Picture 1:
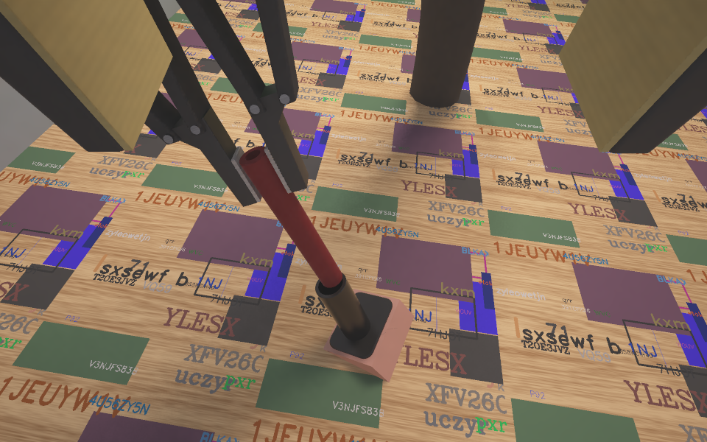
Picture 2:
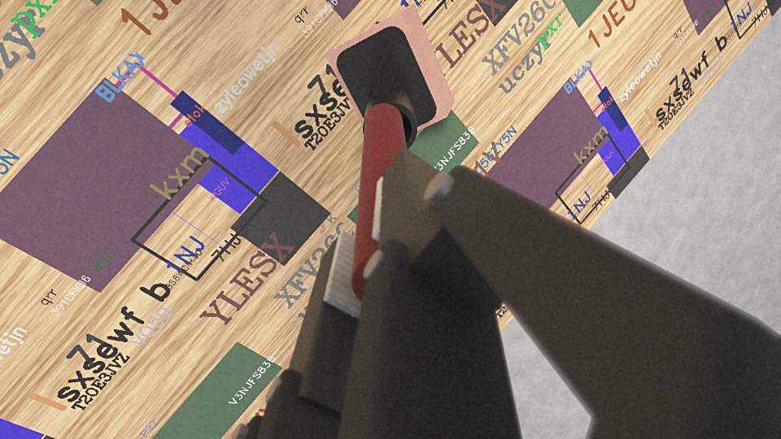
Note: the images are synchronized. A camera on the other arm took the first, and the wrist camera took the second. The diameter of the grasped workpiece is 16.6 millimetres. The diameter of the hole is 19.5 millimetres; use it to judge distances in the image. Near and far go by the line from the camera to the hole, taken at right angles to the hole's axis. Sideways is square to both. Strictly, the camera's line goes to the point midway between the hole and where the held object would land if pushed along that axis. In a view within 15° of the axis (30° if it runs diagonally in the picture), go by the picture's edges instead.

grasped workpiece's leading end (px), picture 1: [332, 278]
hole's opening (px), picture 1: [330, 283]
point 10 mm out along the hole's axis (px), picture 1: [325, 275]
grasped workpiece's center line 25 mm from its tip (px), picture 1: [319, 258]
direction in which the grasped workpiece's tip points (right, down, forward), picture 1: [0.32, 0.68, 0.66]
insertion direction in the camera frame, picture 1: [0.31, 0.70, 0.64]
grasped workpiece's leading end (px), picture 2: [383, 121]
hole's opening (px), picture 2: [390, 129]
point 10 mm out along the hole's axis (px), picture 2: [390, 136]
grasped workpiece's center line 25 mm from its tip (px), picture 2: [384, 141]
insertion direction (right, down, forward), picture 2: [0.00, -0.47, 0.88]
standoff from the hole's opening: 0.0005 m
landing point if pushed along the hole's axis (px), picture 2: [383, 121]
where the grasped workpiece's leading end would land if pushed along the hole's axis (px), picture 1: [332, 278]

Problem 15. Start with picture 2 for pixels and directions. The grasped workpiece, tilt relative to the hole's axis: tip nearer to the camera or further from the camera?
nearer

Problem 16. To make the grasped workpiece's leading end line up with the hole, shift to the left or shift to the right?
right

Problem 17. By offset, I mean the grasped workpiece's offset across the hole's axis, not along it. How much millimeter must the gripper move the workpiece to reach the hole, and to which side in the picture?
2.9 mm to the right

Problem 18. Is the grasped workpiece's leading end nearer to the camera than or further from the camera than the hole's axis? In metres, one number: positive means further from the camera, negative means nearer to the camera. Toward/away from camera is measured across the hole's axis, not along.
-0.0038

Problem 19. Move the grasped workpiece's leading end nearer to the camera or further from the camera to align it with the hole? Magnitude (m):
0.0038 m further

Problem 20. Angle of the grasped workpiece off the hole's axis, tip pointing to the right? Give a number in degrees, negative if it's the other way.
-1

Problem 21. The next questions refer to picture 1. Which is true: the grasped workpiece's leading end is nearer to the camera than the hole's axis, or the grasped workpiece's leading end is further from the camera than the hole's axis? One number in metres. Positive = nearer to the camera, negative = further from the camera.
-0.0035
